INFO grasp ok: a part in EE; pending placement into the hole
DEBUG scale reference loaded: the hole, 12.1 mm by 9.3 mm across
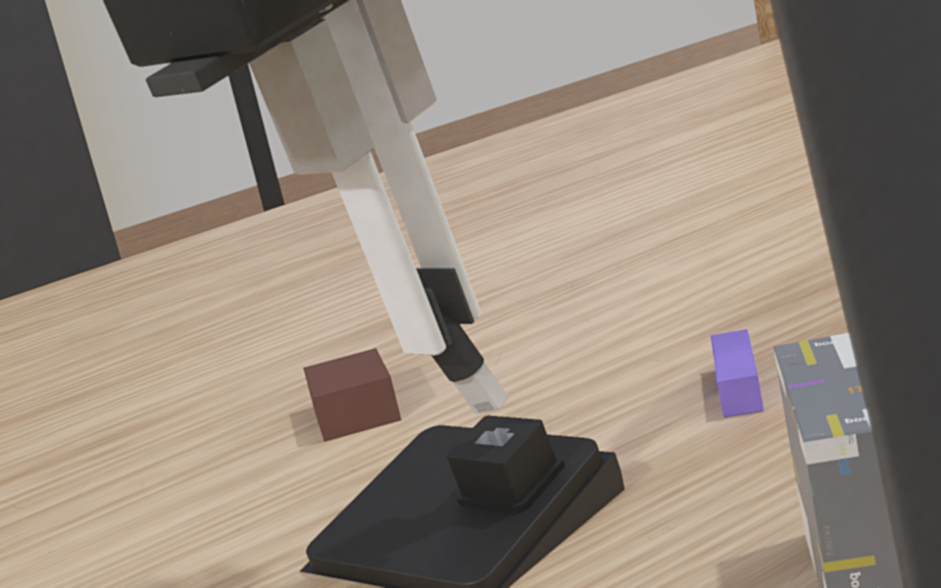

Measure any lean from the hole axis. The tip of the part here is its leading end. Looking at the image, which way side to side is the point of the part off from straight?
Right
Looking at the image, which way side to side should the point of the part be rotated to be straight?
Left
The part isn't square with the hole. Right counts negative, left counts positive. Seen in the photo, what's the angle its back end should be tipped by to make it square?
-14°
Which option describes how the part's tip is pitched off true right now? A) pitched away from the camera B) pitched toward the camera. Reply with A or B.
B
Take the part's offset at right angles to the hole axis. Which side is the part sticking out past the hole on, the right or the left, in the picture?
right
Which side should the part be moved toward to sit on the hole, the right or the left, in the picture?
left
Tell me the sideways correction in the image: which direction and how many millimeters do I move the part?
Left, 3.3 mm
